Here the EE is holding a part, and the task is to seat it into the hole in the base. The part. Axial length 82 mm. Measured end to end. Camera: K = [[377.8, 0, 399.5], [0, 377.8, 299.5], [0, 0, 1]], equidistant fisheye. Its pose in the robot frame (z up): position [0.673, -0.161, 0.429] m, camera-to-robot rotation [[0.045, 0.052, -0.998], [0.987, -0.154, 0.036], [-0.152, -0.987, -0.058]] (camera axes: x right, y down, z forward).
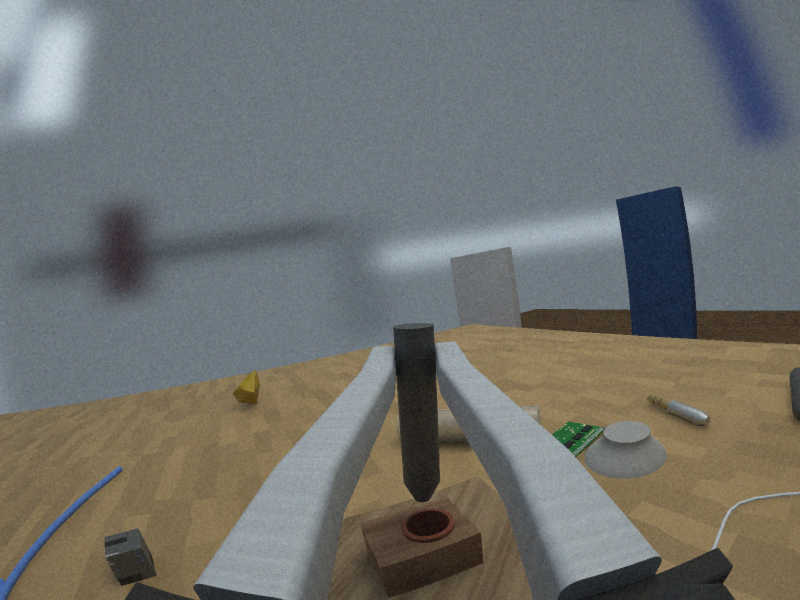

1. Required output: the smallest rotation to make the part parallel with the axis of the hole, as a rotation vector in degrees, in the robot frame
[5, -1, 0]
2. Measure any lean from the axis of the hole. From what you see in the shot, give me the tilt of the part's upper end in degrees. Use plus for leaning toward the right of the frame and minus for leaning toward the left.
5.2°
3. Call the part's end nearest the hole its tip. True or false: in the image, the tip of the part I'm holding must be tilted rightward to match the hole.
True
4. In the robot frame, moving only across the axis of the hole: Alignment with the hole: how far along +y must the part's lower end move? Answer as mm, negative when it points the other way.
0.3
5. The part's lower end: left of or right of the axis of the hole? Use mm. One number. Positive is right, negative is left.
-0.4
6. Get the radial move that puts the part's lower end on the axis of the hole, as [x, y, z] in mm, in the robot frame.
[7.3, 0.3, 0.0]
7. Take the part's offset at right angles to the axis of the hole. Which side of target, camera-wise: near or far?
Far.
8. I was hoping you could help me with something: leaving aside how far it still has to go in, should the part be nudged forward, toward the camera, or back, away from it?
forward
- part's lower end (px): x=422, y=498
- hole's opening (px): x=427, y=522
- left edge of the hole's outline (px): x=406, y=526
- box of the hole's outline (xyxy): [406, 510, 449, 536]
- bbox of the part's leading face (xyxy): [414, 493, 430, 502]
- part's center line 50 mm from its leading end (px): x=417, y=400
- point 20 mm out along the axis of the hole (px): x=422, y=488
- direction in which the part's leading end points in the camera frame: [0.06, 1.00, 0.07]
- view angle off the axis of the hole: 52.6 degrees
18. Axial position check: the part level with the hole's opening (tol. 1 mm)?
no
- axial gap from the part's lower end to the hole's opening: 10.0 mm
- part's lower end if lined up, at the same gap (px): x=424, y=506
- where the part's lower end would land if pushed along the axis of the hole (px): x=425, y=514
